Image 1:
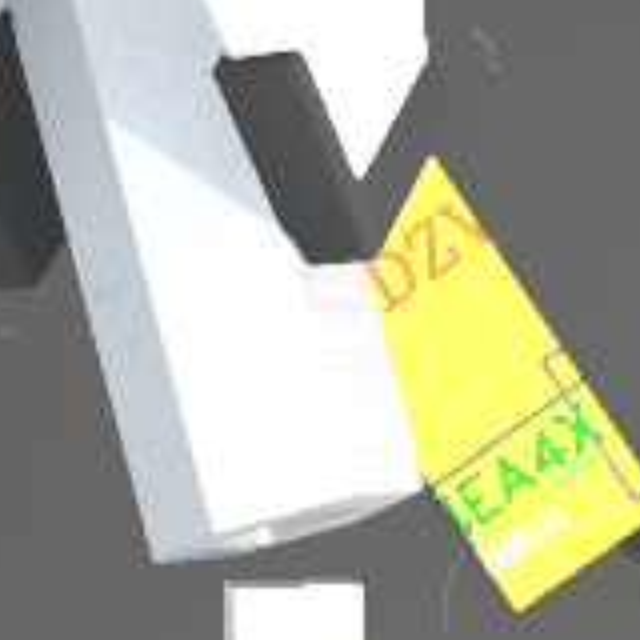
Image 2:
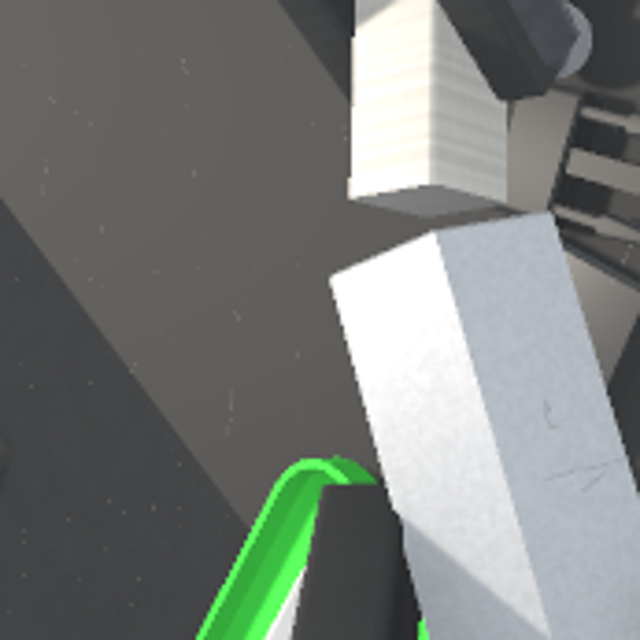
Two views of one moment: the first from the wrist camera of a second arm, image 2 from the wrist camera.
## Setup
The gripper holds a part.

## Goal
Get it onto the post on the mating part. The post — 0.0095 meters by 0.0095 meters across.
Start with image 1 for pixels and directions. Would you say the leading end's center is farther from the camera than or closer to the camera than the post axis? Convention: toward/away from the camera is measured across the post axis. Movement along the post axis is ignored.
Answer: Farther
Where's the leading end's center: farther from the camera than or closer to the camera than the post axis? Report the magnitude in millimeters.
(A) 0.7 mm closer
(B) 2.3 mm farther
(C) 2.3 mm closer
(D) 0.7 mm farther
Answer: B
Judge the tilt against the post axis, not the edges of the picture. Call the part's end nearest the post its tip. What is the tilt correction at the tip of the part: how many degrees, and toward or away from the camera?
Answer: 8° away from the camera
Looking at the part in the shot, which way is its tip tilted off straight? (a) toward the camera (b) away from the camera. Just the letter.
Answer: a
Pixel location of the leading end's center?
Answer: (288, 527)
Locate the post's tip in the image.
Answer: (290, 583)
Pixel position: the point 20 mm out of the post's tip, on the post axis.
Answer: (289, 309)
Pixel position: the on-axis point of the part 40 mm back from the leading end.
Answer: (153, 18)
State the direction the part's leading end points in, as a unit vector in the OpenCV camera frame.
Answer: [0.25, 0.97, -0.01]
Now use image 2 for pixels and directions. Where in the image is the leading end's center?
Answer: (446, 253)
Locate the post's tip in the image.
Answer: (428, 201)
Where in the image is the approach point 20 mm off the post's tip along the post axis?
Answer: (424, 446)
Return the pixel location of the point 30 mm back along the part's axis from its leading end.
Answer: (549, 609)
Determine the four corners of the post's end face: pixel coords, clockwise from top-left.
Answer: (346, 198), (432, 183), (509, 203), (424, 217)
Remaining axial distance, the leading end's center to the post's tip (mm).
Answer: 4.0 mm
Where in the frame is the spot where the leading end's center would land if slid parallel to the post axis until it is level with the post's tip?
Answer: (446, 206)
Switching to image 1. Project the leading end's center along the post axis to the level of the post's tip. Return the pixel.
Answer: (288, 581)
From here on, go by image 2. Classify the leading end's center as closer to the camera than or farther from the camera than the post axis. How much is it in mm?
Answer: Farther, 1.8 mm
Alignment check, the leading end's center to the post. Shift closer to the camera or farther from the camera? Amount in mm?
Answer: Closer, 1.8 mm
